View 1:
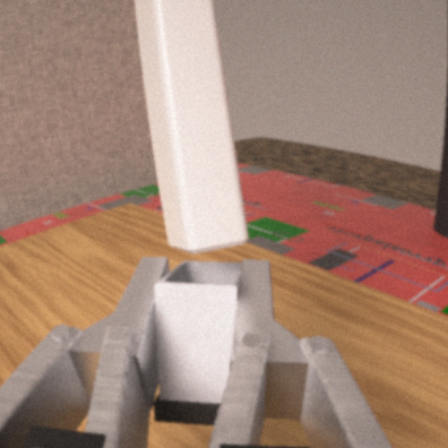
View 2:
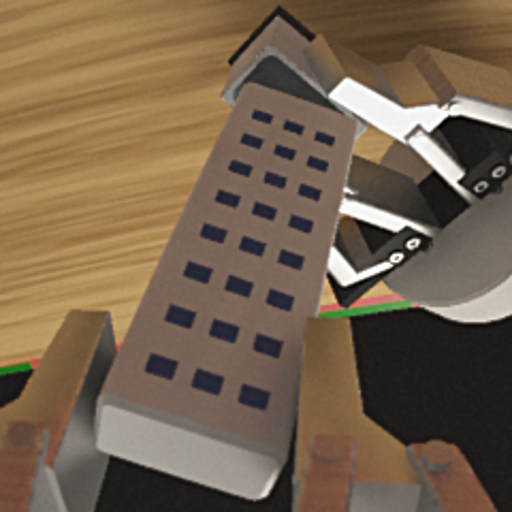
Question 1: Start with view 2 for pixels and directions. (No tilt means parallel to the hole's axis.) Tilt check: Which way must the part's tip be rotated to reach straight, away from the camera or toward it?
The tip must be rotated 9° away from the camera.
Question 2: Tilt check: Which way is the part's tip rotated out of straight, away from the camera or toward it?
The tip is rotated 9° toward the camera.
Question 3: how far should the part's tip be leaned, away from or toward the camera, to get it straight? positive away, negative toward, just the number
+9°
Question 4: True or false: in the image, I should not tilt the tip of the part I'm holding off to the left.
False
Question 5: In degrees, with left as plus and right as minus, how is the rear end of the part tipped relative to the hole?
+6°
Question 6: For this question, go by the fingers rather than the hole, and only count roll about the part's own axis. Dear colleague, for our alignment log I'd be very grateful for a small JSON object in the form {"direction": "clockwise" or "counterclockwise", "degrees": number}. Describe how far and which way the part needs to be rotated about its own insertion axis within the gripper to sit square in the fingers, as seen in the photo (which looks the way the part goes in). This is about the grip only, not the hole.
{"direction": "counterclockwise", "degrees": 17}
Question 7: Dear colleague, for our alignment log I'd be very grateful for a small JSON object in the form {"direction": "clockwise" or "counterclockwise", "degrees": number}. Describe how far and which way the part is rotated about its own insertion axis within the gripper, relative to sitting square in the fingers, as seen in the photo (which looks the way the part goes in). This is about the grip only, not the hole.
{"direction": "clockwise", "degrees": 17}
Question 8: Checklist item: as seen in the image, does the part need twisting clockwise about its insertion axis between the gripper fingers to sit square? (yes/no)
No
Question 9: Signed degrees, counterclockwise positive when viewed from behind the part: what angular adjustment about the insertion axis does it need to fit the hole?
-23
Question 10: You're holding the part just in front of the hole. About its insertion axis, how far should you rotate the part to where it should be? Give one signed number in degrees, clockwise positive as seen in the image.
+23°
